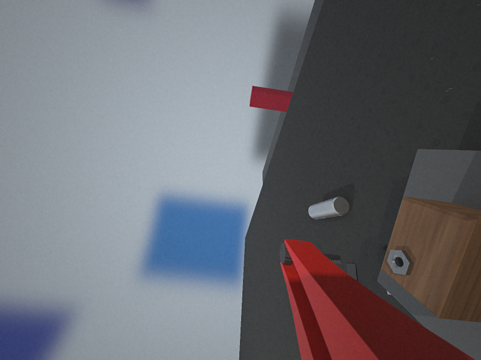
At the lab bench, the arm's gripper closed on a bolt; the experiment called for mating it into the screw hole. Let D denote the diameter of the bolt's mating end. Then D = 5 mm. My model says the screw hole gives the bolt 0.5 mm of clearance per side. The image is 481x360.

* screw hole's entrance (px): [397, 261]
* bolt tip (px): [339, 259]
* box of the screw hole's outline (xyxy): [393, 256, 401, 266]
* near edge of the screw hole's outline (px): [401, 262]
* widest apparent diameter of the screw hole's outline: 11 px
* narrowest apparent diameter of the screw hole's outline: 8 px
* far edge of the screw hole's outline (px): [393, 261]
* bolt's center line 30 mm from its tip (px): [290, 254]
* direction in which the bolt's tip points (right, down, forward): [0.99, 0.13, 0.05]
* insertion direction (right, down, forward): [0.99, 0.13, 0.05]
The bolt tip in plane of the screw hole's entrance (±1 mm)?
no
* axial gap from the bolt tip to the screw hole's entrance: 39.9 mm
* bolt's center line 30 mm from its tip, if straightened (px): [290, 254]
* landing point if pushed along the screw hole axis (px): [402, 266]
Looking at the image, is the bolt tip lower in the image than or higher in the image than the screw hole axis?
lower
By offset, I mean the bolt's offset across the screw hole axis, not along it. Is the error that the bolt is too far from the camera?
No
